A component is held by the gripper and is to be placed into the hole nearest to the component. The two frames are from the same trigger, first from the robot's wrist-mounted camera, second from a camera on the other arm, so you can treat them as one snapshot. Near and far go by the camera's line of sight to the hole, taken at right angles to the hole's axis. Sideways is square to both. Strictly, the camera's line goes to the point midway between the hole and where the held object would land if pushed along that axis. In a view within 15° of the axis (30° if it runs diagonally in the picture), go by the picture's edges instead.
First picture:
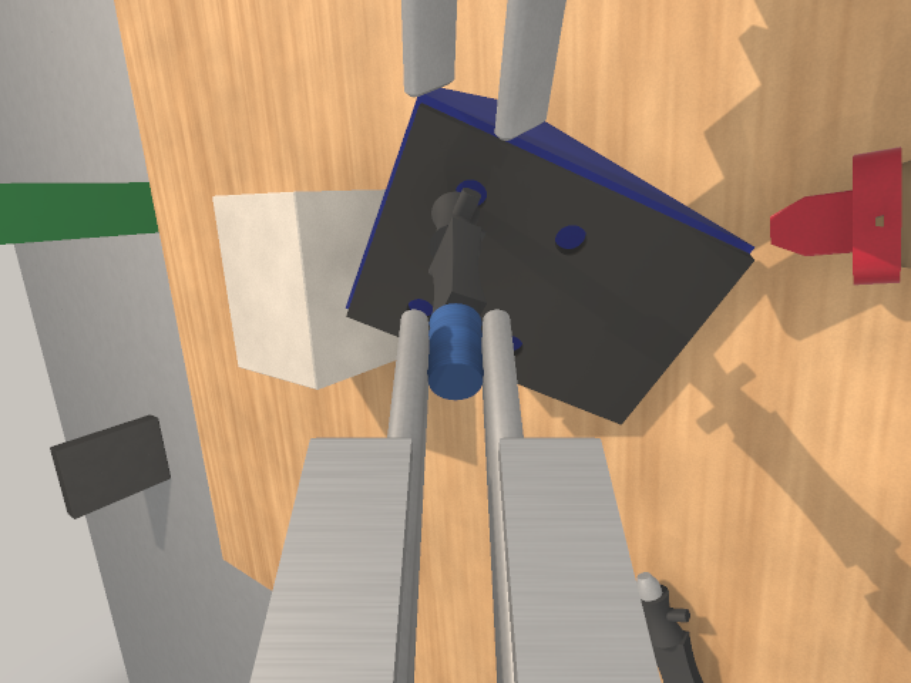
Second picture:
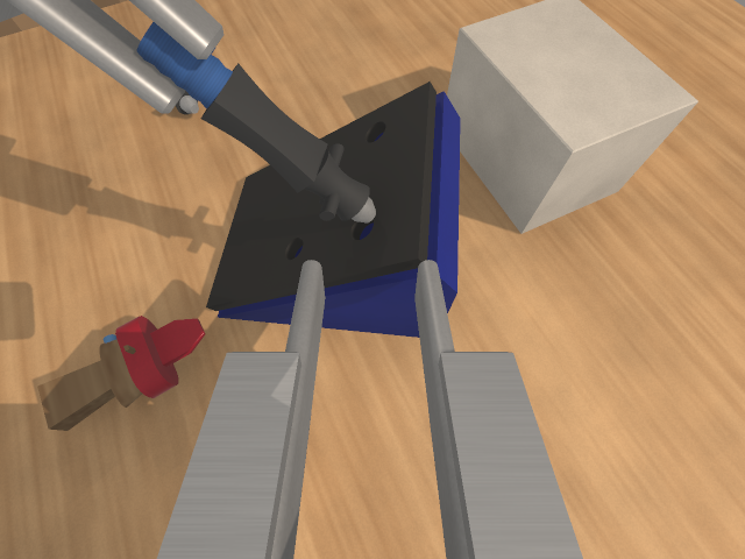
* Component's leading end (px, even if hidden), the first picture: (455, 201)
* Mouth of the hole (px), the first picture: (470, 196)
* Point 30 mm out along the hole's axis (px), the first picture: (462, 231)
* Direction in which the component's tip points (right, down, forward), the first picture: [0.00, -0.68, 0.74]
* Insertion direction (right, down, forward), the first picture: [0.09, -0.54, 0.84]
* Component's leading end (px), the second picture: (370, 216)
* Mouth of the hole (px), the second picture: (362, 227)
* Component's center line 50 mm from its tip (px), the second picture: (250, 116)
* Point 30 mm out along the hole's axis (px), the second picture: (302, 178)
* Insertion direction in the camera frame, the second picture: [0.59, 0.39, 0.71]
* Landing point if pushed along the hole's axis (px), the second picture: (371, 217)
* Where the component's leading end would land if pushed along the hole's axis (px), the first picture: (455, 200)

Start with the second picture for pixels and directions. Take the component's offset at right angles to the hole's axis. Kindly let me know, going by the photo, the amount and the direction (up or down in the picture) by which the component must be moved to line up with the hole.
Down, 5 mm

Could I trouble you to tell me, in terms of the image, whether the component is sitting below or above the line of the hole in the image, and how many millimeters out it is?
Above, 5 mm

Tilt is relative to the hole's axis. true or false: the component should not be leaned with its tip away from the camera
false

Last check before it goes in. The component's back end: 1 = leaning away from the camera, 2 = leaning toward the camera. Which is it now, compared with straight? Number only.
1
